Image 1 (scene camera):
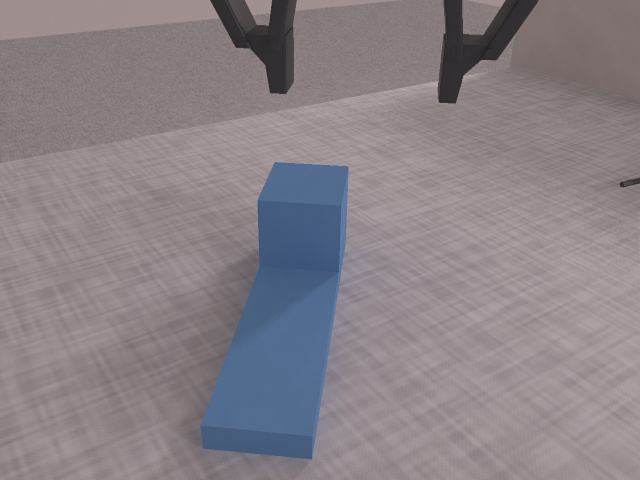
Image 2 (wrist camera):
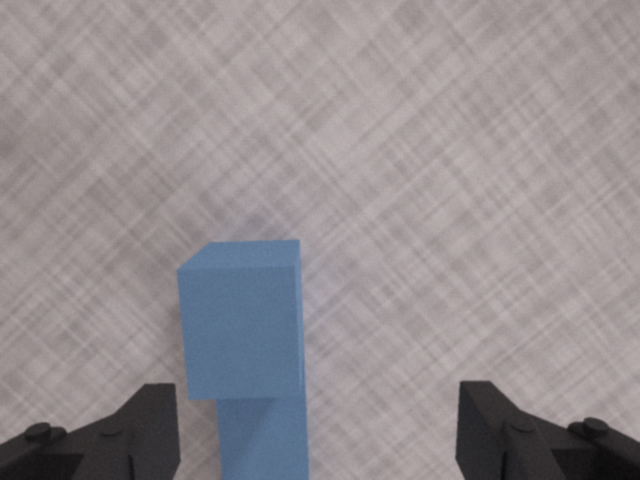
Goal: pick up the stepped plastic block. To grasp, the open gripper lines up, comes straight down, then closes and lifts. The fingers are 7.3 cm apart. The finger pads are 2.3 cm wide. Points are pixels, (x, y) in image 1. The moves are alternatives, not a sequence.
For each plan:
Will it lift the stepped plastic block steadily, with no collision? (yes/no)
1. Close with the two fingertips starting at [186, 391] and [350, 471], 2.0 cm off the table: no
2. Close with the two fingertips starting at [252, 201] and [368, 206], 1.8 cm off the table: no
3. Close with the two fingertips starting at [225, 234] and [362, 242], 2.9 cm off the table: yes
